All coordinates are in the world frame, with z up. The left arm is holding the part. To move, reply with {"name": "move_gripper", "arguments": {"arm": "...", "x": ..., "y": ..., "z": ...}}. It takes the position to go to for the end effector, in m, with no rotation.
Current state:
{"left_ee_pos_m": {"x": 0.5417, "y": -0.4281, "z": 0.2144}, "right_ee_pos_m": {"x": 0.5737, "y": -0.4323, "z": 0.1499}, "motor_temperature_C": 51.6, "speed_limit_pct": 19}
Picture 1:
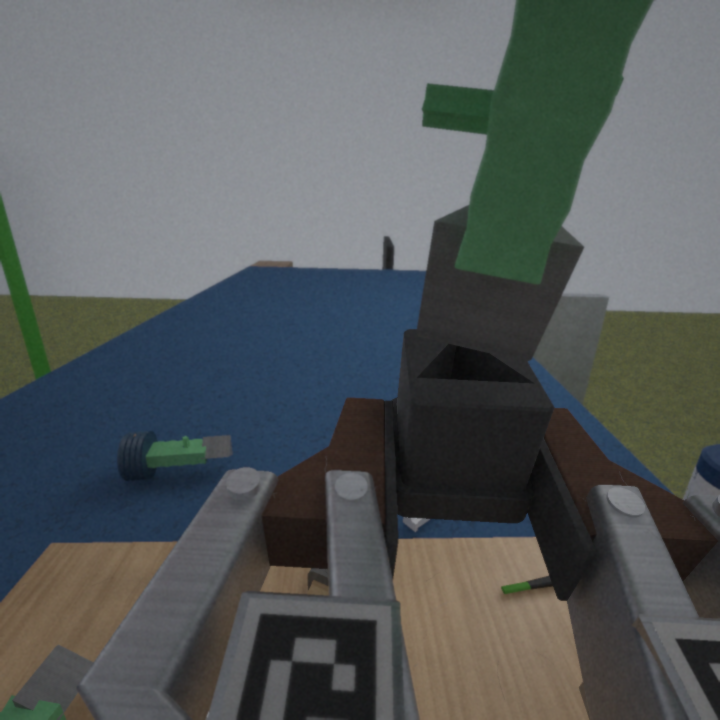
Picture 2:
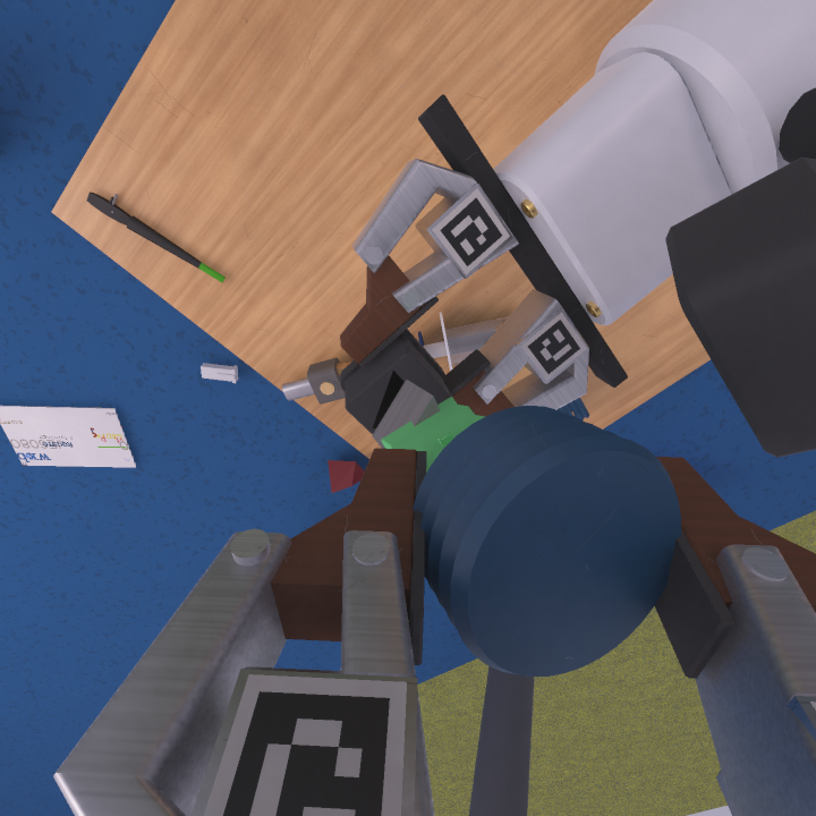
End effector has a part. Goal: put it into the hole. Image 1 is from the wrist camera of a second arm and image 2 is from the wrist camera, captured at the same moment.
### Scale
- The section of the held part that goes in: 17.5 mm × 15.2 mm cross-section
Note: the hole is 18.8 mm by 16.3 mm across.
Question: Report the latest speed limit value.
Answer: 19%

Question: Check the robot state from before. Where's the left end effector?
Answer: {"x": 0.5417, "y": -0.4281, "z": 0.2144}
